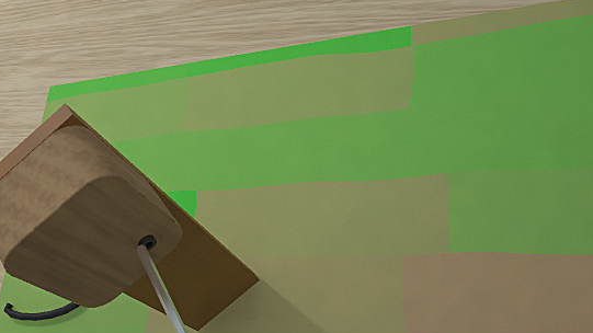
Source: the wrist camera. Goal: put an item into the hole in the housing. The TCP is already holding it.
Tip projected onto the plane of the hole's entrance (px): (137, 242)
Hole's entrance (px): (148, 245)

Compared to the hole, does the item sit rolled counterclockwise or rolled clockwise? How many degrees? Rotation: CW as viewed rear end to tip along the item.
Hard to tell from this view: probably between 4° counterclockwise and 55° counterclockwise. A closer look or another angle would help.
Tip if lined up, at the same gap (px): (152, 250)

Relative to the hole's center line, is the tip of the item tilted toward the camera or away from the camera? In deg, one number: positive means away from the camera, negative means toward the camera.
+12

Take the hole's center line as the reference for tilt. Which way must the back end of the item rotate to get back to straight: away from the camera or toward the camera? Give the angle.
Away from the camera, 12°
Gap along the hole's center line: 3 mm
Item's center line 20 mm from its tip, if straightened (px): (172, 296)
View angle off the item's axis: 45°
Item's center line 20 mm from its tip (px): (162, 292)

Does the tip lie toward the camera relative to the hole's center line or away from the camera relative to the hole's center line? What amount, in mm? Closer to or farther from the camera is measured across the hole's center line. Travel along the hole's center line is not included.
5 mm toward

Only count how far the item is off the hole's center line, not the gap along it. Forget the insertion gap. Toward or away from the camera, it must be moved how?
Away from the camera

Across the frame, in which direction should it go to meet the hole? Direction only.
right

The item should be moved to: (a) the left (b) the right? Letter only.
b
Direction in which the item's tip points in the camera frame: [-0.35, -0.58, 0.73]
